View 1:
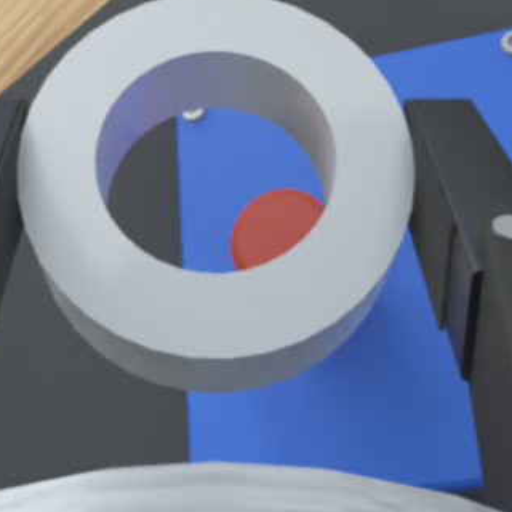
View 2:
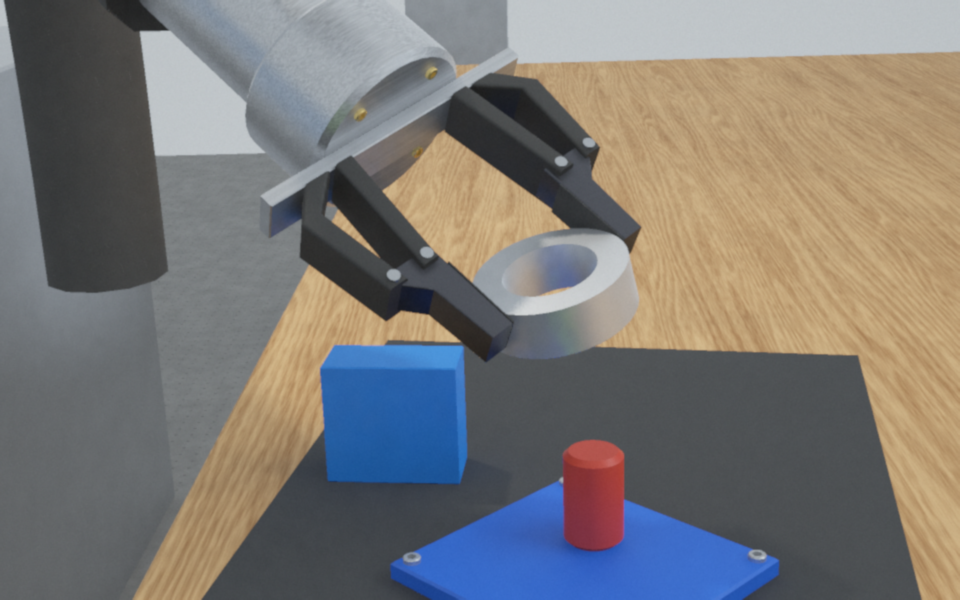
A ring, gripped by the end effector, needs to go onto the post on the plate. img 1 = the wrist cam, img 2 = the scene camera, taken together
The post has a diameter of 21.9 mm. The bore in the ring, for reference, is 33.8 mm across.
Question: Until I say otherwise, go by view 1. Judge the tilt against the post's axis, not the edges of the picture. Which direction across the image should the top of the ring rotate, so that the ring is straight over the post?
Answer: Left
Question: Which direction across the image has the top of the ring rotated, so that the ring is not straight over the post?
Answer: Right
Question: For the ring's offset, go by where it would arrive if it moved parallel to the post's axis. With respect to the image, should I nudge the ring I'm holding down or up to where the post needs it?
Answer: up
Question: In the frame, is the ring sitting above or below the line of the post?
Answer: Below
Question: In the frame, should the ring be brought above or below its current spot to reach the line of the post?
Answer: Above
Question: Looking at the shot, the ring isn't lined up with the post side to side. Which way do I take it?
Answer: Left
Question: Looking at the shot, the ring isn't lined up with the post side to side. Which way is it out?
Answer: Right
